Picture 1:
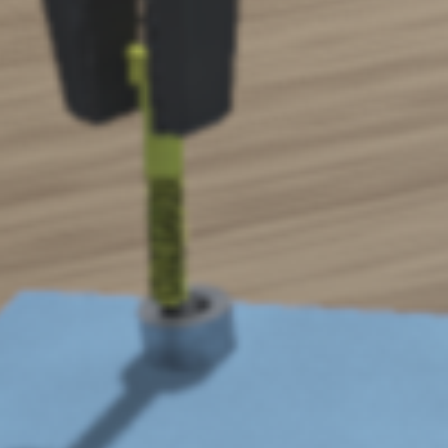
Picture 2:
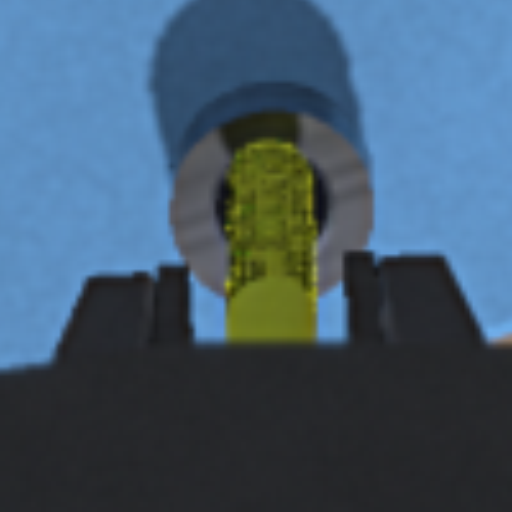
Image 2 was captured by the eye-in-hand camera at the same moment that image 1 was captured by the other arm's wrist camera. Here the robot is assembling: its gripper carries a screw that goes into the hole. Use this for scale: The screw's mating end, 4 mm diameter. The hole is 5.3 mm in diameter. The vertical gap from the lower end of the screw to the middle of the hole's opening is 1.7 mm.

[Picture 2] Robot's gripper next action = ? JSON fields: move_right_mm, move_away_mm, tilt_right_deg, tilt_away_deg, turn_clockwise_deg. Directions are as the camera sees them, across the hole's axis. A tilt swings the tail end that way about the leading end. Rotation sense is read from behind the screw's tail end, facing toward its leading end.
{"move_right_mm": 0.1, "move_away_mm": 2.1, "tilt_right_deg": 0, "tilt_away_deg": -10, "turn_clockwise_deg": 0}
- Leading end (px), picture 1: (168, 298)
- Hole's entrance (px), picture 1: (183, 305)
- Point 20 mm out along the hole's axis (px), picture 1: (154, 115)
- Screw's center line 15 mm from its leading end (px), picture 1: (163, 148)
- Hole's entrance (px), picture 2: (272, 210)
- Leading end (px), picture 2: (269, 176)
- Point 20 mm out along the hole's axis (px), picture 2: (273, 362)
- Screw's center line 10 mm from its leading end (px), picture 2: (271, 284)
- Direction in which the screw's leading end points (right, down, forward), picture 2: [-0.08, -0.27, 0.96]
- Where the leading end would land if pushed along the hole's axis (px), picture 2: (269, 165)
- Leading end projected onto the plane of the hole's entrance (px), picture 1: (171, 314)
